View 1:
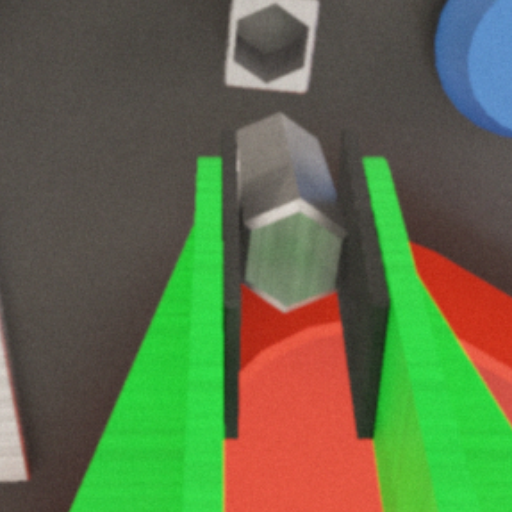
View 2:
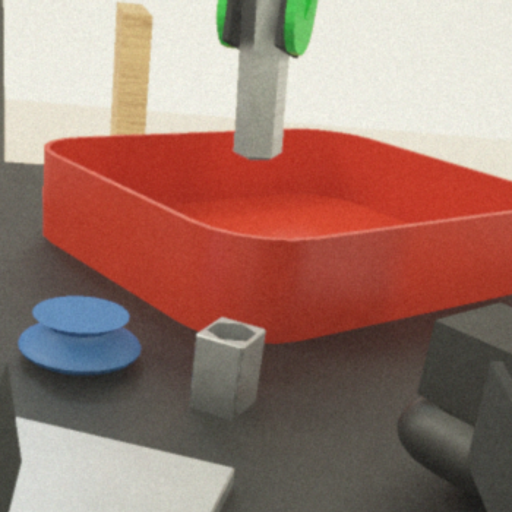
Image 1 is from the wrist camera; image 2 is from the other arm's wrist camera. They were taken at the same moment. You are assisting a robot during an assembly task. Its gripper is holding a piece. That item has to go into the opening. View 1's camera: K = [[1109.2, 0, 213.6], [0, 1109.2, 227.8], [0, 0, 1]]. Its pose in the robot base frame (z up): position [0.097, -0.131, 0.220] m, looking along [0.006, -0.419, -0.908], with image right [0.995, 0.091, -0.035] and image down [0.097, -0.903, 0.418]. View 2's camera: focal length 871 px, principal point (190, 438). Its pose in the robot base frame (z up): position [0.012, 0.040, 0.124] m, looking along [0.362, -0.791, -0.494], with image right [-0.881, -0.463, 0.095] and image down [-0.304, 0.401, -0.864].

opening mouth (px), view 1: (270, 44)
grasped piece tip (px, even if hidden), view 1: (273, 156)
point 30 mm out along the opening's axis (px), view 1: (273, 95)
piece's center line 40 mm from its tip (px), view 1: (293, 259)
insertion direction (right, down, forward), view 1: [0.04, -0.42, 0.91]
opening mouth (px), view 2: (231, 331)
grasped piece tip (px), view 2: (257, 154)
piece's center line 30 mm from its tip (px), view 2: (265, 34)
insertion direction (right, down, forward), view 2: [-0.10, 0.86, 0.49]
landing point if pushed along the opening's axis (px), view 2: (234, 329)
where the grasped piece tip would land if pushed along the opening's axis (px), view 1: (269, 55)
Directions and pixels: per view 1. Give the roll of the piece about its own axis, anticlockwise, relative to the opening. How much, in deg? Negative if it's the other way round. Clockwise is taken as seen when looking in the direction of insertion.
-1
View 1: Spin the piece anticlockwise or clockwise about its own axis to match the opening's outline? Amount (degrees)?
anticlockwise, 1 deg
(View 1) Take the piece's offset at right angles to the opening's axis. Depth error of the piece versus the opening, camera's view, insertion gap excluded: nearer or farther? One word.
farther
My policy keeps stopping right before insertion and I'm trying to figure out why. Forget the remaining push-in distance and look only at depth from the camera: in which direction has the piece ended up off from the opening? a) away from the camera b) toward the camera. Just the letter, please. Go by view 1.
a
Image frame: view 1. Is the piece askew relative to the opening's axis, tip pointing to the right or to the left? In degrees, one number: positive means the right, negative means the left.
-2
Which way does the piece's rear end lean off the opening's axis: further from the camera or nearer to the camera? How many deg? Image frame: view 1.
nearer, 5 deg
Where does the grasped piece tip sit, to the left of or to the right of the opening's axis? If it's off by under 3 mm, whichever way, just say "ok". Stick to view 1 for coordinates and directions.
ok
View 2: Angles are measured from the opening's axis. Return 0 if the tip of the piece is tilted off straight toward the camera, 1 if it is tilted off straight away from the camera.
1
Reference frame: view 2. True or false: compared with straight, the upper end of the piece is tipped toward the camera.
True
